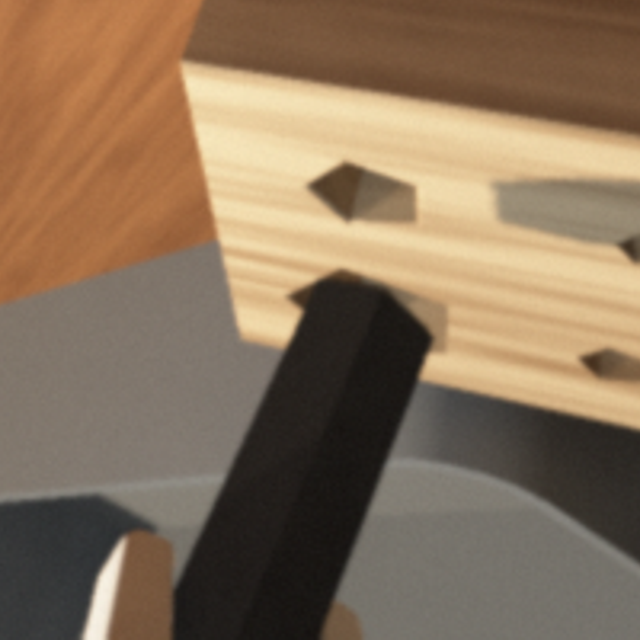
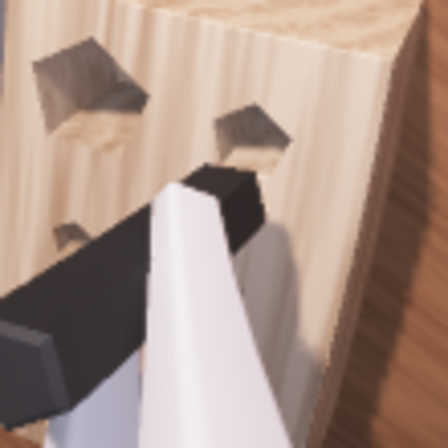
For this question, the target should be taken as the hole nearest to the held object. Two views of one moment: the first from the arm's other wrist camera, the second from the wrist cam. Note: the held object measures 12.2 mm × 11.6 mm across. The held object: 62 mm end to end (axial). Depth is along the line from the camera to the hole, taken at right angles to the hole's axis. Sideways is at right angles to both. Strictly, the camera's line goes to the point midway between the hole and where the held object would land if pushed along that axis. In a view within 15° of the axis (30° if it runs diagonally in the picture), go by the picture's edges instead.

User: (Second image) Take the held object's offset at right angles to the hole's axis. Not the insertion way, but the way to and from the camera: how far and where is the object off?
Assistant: 2 mm too far from the camera
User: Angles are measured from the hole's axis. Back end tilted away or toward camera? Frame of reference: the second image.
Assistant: toward
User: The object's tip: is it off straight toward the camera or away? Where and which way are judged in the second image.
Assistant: Away, by 10.2°.
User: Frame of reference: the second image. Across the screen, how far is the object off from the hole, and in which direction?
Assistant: 3 mm to the right
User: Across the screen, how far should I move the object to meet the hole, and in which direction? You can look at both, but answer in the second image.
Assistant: 3 mm to the left
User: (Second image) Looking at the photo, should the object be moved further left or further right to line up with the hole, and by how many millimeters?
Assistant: Further left, 3 mm
